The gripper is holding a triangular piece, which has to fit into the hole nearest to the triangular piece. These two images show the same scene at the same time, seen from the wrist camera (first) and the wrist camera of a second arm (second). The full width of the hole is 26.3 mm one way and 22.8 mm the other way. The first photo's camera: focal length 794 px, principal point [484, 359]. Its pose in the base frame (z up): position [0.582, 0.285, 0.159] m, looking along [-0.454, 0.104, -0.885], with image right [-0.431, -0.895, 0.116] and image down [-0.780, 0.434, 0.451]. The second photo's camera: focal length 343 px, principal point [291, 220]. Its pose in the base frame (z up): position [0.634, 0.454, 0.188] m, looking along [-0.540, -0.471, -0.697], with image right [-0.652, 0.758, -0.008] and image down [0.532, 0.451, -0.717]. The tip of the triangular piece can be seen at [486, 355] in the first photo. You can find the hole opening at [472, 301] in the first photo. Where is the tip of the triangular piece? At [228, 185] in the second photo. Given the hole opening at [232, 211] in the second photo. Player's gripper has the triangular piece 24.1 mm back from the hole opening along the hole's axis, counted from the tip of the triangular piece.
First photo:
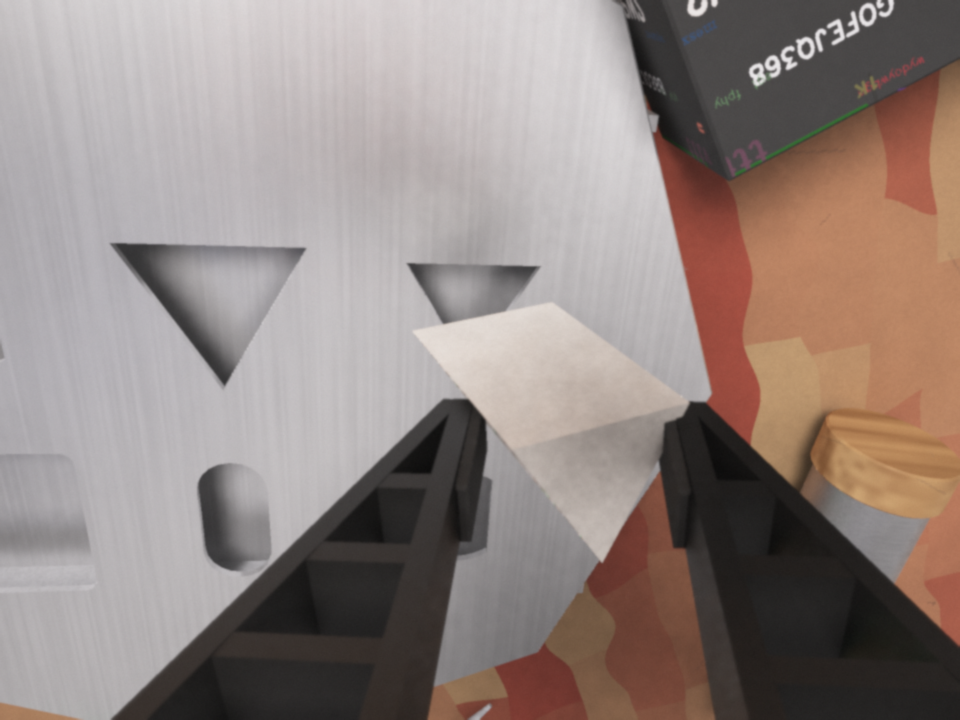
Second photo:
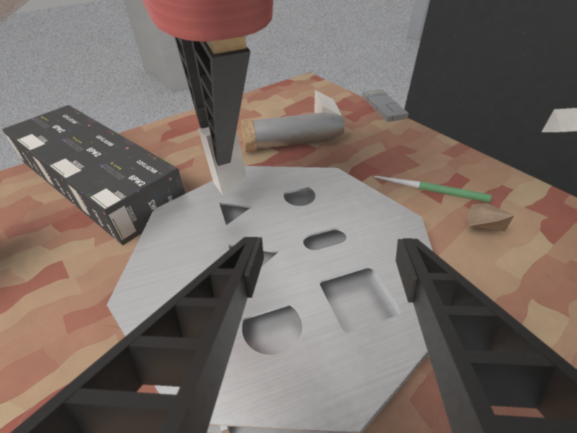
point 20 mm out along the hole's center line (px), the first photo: [483, 345]
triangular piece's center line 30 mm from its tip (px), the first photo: [568, 438]
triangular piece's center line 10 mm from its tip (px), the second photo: [224, 172]
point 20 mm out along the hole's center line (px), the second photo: [228, 190]
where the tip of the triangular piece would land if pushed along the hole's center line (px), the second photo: [232, 211]
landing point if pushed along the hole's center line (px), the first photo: [472, 301]
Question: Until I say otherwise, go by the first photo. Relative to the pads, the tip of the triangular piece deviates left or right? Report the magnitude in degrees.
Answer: left, 27.9 degrees
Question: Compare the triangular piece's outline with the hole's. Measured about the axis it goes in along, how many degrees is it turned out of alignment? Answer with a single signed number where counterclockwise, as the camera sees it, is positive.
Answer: +6.4 degrees
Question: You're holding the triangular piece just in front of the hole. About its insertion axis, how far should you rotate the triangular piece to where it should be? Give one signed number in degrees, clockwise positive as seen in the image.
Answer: +6.4°
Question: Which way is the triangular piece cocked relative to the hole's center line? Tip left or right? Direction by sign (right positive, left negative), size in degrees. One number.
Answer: -15.6
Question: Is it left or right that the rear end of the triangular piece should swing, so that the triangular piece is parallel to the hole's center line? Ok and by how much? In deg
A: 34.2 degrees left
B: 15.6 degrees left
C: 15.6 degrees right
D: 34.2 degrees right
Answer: B
